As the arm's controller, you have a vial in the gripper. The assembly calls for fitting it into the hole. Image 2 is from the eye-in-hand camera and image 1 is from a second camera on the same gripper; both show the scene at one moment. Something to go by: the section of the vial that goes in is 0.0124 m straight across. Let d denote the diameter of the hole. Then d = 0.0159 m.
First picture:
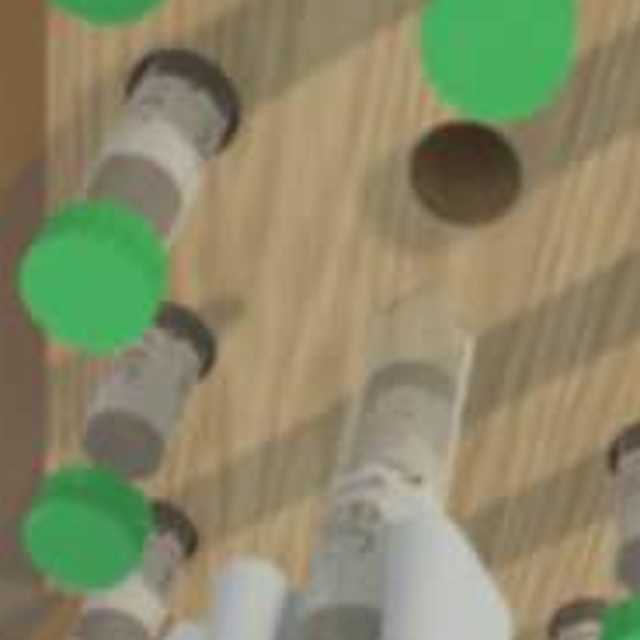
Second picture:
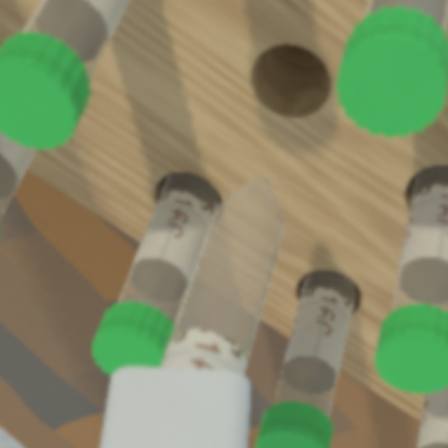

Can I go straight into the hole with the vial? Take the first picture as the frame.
Yes. It's lined up and straight, so push it straight in.
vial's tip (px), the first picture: (432, 292)
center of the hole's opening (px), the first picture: (465, 174)
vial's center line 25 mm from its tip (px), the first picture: (406, 411)
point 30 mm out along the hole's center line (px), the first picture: (440, 292)
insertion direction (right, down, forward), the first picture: [0.10, -0.71, 0.70]
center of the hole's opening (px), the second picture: (290, 82)
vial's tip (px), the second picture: (261, 183)
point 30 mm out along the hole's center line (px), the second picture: (259, 180)
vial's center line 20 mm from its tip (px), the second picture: (237, 259)
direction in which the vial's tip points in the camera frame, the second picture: [0.20, -0.80, 0.57]
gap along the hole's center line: 29.1 mm
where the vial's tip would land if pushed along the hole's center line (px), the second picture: (291, 88)
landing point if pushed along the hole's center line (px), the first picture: (457, 179)
